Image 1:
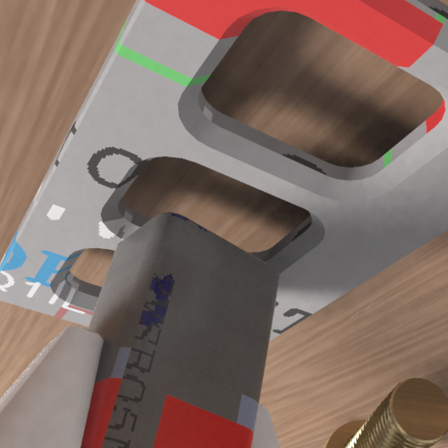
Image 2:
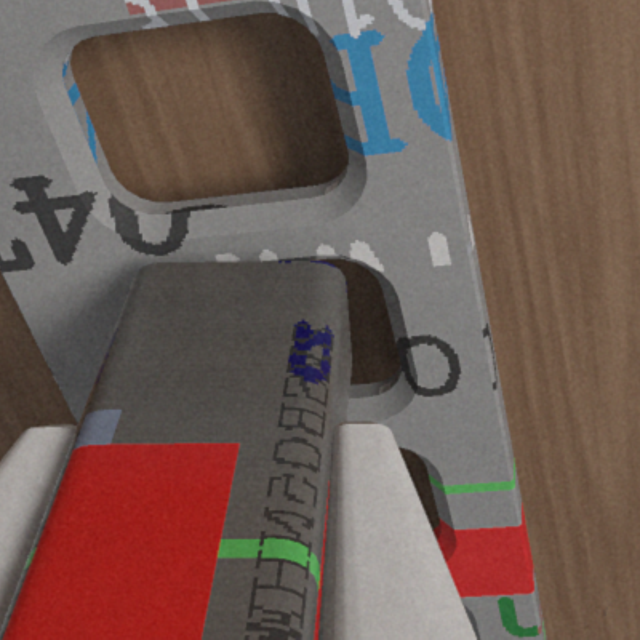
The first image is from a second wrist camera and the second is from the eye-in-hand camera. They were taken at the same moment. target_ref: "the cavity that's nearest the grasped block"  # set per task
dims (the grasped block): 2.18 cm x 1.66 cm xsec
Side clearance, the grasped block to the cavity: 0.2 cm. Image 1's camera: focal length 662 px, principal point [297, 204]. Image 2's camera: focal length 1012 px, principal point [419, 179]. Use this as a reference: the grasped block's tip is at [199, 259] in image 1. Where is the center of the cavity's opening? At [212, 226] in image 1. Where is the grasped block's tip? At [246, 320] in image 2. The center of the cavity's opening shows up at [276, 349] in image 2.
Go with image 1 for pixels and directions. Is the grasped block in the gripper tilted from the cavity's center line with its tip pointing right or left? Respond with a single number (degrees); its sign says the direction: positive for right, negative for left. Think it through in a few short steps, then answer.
Tip at [199, 259]
20 mm back along its center line: [167, 384]
If it were straight, that would be at [175, 387]
The difference has a component of 8.1 px left
At about 7.52 px/mm, that's 8.1 / 7.52 = 1.1 mm
Its rear end leans asin(1.1 / 20) = 3° that way, so its tip points right
=> +3
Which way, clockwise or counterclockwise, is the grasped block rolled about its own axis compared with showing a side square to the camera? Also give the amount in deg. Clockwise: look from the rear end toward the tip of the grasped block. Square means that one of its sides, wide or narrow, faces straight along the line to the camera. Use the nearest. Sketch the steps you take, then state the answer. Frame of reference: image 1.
Across its tip, its midline runs from [141, 228] to [251, 287]
Square to the camera, that would run from [132, 243] to [264, 275]
So it's rolled about 27° clockwise
=> clockwise, 27°
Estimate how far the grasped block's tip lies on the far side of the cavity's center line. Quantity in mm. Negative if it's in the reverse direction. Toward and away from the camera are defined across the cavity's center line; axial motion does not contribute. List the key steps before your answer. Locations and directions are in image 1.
Image 1: tip at [199, 259], cavity at [212, 226]
Image 2: tip at [246, 320], cavity at [276, 349]
Let g be the gap along the axis, d the offset away from image 1's camera, and s the offset to the right in image 1
s ≈ -1.0 mm
In image 1 it looks 5.3 mm out along the axis: 0.84 g + 0.54 d = 5.3
In image 2 it looks -2.3 mm out along the axis: 0.7 g - 0.5 d + 0.51 s = -2.3
Solving: g = 2.1 mm, d = 6.5 mm
=> +6.5
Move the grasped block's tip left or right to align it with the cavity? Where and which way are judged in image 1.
right
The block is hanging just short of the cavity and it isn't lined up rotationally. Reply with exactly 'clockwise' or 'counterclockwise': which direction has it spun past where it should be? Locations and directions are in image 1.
clockwise
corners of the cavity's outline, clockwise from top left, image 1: [157, 156], [324, 226], [255, 280], [105, 226]
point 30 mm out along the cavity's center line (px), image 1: [174, 434]
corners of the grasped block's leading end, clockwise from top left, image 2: [137, 264], [339, 261], [347, 372], [161, 374]
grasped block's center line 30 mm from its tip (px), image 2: [192, 566]
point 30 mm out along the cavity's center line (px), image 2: [213, 590]
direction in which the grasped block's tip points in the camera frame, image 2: [0.00, -0.55, 0.84]
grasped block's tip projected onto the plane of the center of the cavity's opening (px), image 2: [250, 306]
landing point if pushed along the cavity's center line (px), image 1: [201, 247]
